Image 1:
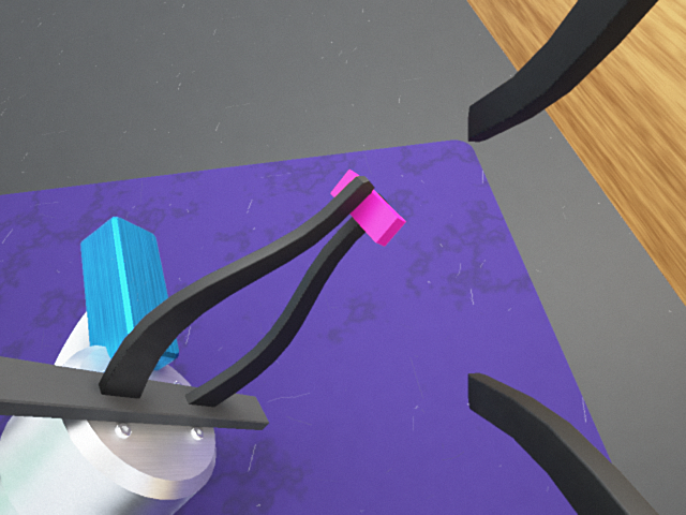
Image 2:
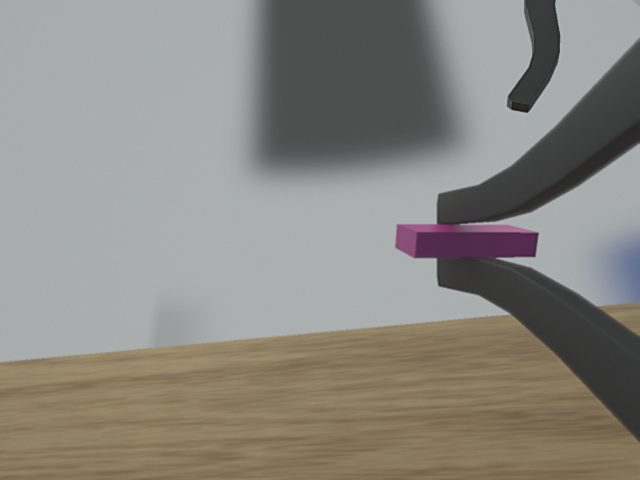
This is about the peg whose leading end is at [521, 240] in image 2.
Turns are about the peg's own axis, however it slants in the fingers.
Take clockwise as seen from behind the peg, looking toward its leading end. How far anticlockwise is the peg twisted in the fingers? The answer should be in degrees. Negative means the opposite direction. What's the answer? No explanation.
-11
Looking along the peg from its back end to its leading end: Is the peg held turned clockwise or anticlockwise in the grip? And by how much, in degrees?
Clockwise, 11 deg
